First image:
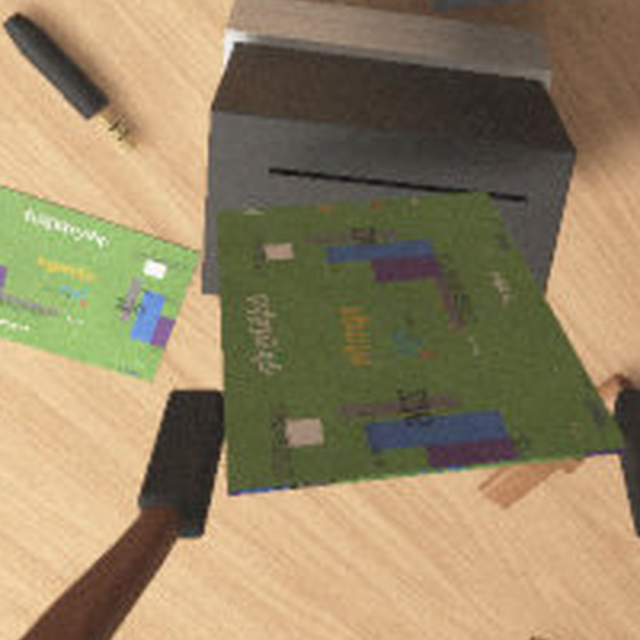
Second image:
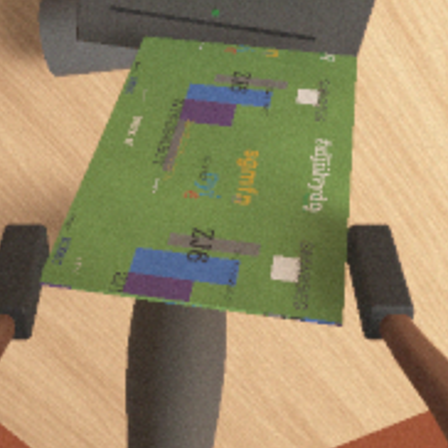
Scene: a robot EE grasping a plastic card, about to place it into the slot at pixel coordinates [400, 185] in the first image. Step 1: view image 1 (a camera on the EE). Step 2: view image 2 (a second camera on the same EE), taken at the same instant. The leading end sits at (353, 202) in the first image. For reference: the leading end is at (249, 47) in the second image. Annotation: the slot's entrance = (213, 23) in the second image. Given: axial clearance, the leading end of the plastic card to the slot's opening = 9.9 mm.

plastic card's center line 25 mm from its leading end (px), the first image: (371, 260)
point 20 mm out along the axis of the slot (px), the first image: (403, 224)
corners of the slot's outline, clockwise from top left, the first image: (272, 167), (524, 196), (523, 202), (272, 174)
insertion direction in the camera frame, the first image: [-0.05, -0.49, 0.87]
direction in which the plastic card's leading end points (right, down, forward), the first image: [-0.17, -0.50, 0.85]
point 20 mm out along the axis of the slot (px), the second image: (210, 67)
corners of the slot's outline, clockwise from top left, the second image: (112, 6), (312, 36), (311, 41), (112, 11)
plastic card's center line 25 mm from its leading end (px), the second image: (235, 104)
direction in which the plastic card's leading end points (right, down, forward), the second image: [0.17, -0.63, 0.76]
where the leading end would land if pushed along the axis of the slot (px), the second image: (249, 26)
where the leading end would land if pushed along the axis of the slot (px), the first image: (354, 183)
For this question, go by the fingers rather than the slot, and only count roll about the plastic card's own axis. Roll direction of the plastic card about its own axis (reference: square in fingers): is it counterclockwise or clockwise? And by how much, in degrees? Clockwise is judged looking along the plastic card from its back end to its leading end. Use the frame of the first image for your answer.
0°
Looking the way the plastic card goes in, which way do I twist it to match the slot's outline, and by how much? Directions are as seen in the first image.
Clockwise, 8°
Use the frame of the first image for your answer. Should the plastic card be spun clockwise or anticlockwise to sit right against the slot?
clockwise
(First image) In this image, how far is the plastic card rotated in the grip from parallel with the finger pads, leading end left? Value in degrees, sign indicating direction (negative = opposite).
+10
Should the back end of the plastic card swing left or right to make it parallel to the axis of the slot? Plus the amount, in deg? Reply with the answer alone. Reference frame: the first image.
left, 7°
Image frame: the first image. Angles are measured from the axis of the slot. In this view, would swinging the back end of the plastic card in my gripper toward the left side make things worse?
No
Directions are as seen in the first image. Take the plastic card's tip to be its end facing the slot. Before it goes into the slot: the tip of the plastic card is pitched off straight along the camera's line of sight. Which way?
Toward the lens
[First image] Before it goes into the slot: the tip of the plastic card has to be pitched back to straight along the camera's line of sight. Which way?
Away from the lens
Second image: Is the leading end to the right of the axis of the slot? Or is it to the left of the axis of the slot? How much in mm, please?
right, 10 mm
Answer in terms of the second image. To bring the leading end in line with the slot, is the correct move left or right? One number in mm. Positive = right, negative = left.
-10
